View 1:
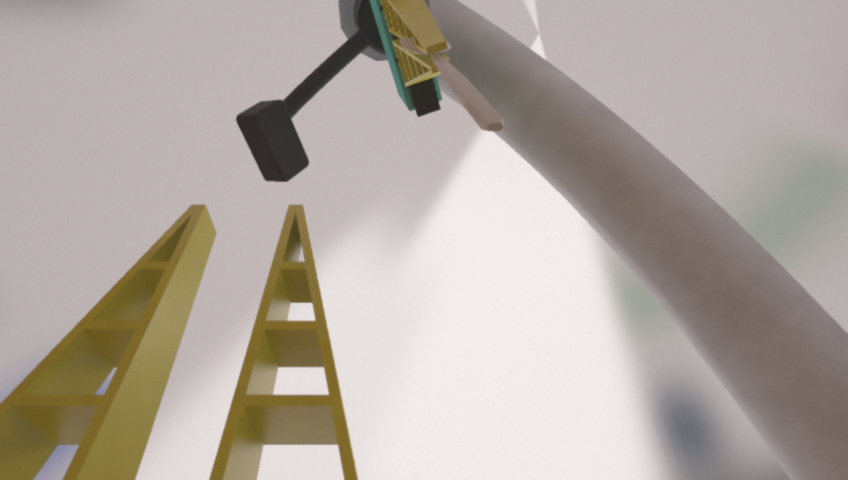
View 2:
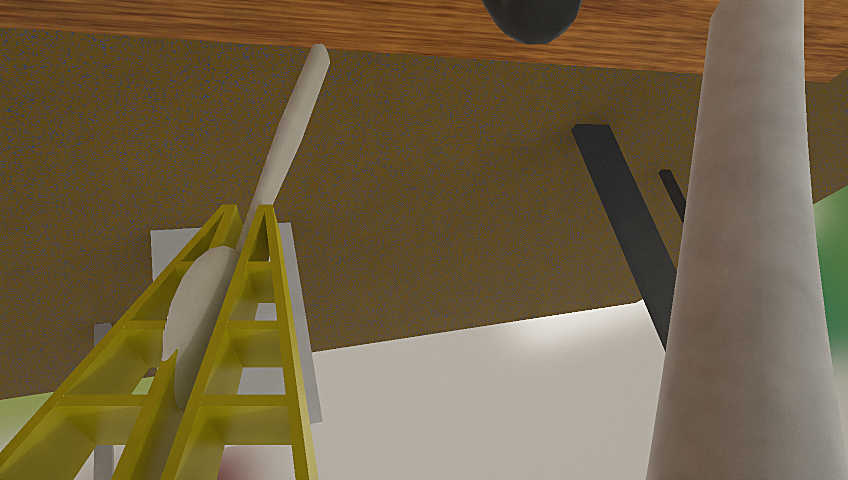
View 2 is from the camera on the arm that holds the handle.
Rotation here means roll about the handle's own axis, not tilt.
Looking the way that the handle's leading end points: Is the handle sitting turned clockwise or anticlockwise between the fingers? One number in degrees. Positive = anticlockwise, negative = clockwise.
17
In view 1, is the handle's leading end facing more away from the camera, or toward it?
Toward
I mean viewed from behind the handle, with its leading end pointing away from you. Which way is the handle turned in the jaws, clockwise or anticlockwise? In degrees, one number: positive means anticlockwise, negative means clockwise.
17
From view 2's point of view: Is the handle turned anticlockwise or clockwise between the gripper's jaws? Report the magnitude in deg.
Anticlockwise, 17°
